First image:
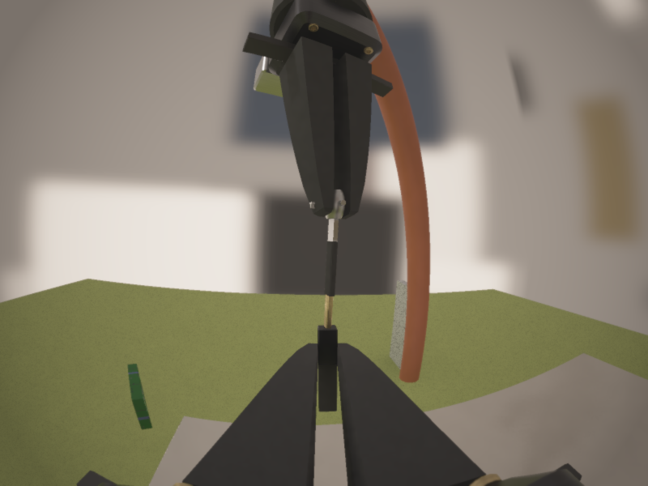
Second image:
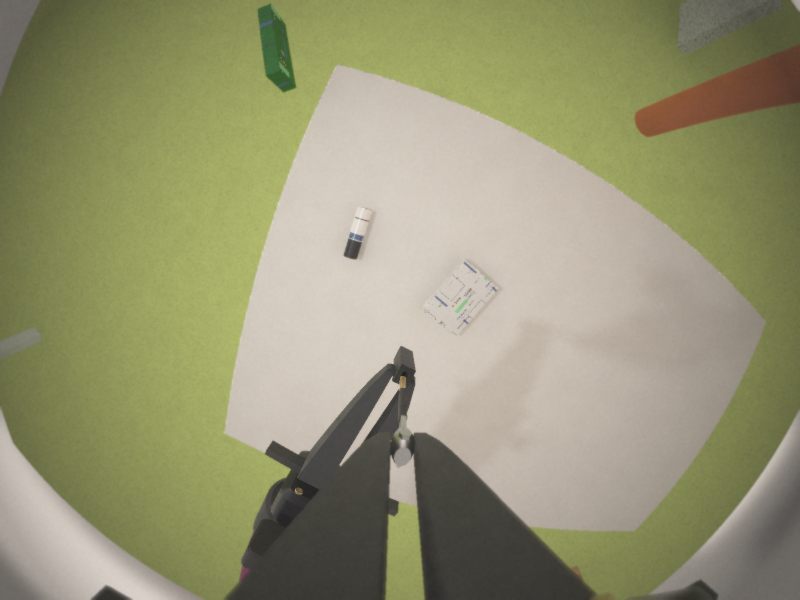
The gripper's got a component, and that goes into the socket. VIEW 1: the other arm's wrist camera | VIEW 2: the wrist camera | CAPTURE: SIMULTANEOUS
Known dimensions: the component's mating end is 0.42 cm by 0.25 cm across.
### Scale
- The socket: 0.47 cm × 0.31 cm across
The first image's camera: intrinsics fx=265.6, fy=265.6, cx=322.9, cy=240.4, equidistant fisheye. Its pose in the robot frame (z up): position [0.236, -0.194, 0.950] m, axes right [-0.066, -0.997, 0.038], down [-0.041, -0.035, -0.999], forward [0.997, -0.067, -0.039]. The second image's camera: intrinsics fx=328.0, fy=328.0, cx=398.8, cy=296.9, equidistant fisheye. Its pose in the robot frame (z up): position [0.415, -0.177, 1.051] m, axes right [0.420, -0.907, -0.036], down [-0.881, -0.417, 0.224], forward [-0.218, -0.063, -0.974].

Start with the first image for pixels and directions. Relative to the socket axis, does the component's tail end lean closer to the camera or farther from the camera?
closer

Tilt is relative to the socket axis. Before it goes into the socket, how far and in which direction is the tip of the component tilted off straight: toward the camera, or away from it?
7° away from the camera

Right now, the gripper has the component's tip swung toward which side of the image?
Left

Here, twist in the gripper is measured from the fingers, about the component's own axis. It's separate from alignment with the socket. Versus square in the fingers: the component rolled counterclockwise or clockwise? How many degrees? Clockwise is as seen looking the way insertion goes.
Can't tell exactly from this view: somewhere between 19 degrees clockwise and 10 degrees counterclockwise. I'd look again from closer, or from another side.

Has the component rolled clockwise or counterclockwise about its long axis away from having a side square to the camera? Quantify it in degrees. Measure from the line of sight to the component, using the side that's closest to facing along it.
Can't tell exactly from this view: probably between 5 degrees clockwise and 44 degrees counterclockwise. I'd look again from closer, or from another side.

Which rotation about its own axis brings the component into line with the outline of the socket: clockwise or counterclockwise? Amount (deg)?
Can't tell exactly from this view: somewhere between 28 degrees clockwise and 1 degree counterclockwise. A closer look or another angle would help.

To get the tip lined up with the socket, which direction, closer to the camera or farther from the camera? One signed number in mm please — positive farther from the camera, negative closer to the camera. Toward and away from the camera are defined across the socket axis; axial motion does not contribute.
1.8

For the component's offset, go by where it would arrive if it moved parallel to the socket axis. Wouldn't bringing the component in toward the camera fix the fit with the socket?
No
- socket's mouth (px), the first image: (327, 327)
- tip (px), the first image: (327, 327)
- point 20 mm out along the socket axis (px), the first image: (327, 282)
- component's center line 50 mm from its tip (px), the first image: (334, 211)
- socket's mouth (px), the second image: (404, 376)
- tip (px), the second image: (402, 379)
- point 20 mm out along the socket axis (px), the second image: (404, 390)
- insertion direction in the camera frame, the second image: [0.00, -0.08, 1.00]
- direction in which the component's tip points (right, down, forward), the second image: [0.01, -0.21, 0.98]
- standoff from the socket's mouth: 0.4 mm
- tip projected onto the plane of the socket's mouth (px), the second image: (402, 379)
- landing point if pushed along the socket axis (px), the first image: (327, 327)

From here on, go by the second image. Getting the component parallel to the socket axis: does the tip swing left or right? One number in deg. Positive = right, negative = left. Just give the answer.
-1

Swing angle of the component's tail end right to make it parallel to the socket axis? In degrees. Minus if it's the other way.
1
